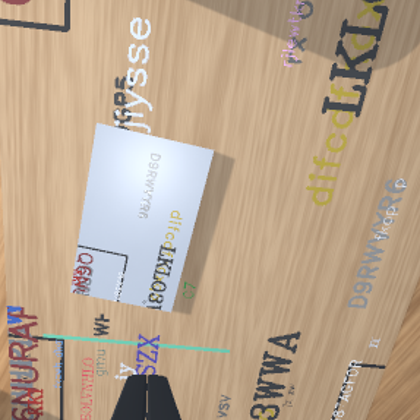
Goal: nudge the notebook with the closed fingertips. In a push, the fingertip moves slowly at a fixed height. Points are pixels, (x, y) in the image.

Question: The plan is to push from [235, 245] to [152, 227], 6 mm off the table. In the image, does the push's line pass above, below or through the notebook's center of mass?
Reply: Through it

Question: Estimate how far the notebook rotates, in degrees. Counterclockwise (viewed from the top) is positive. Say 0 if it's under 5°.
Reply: 0
